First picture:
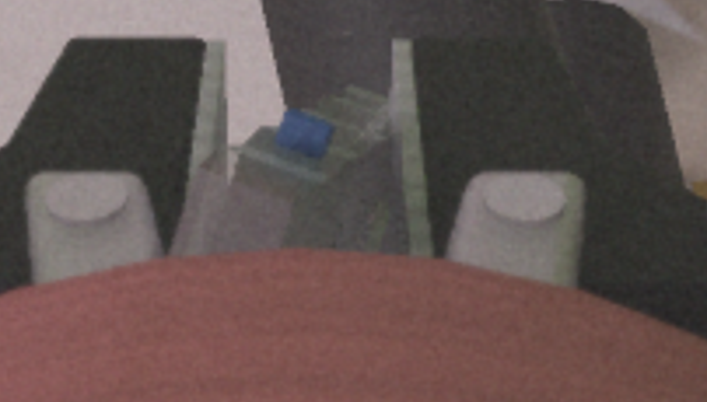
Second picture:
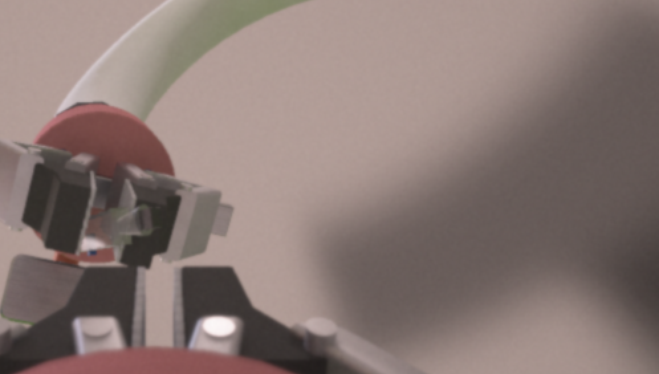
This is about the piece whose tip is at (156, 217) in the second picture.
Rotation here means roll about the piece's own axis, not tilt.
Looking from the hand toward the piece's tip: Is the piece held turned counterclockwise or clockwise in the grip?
clockwise

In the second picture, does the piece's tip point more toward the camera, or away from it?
toward

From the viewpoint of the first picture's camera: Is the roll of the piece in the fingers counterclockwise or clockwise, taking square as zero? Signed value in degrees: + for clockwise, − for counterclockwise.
+18
